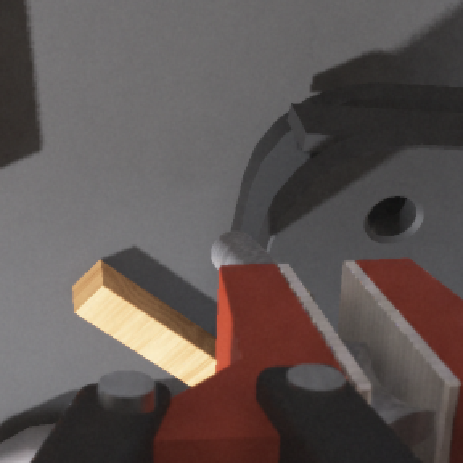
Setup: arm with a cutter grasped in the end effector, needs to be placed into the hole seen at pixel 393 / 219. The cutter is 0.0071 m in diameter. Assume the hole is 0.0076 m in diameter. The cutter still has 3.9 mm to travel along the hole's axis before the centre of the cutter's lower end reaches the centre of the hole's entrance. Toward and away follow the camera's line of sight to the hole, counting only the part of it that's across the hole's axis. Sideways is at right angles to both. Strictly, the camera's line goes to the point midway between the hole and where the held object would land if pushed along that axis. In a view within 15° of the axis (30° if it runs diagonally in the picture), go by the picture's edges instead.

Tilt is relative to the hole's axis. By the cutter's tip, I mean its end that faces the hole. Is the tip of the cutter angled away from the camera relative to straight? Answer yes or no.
yes
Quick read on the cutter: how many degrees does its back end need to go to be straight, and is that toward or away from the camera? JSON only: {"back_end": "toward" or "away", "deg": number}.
{"back_end": "away", "deg": 18}
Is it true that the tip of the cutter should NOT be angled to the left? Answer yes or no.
yes
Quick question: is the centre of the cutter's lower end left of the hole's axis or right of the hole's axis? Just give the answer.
Left
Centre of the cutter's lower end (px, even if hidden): (232, 251)
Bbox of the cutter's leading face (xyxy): [214, 234, 250, 269]
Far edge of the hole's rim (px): (400, 237)
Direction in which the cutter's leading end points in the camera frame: [-0.03, -0.26, 0.96]
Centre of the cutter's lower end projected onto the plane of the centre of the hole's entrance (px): (228, 237)
